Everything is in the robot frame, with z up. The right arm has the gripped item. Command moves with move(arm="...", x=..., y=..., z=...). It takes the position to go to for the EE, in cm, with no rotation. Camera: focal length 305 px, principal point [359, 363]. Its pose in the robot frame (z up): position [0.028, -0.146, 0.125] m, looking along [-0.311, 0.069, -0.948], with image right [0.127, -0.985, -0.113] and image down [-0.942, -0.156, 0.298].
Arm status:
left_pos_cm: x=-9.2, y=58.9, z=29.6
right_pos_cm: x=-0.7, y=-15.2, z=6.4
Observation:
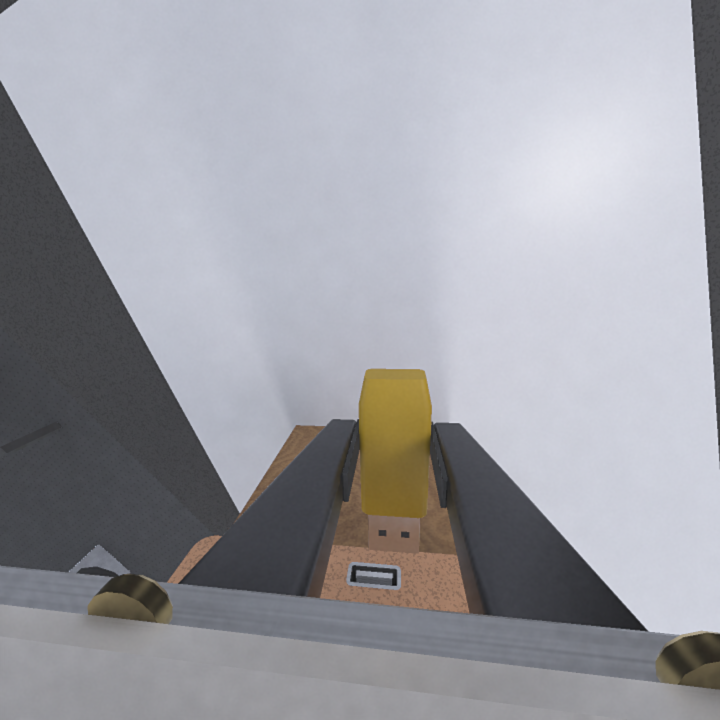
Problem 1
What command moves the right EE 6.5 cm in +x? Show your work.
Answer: Now at x=-0.7, y=-15.2, z=6.4
Move by x=6.5, y=0.0, z=0.0
x: -0.7 + 6.5 = 5.8
y: -15.2 + 0.0 = -15.2
z: 6.4 + 0.0 = 6.4
Answer: move(arm="right", x=5.8, y=-15.2, z=6.4)
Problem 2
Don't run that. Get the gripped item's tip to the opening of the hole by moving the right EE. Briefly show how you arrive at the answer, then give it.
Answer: Now at x=-0.7, y=-15.2, z=6.4
Move by x=-1.3, y=0.3, z=-0.1
x: -0.7 - 1.3 = -2.0
y: -15.2 + 0.3 = -14.9
z: 6.4 - 0.1 = 6.3
Answer: move(arm="right", x=-2.0, y=-14.9, z=6.3)
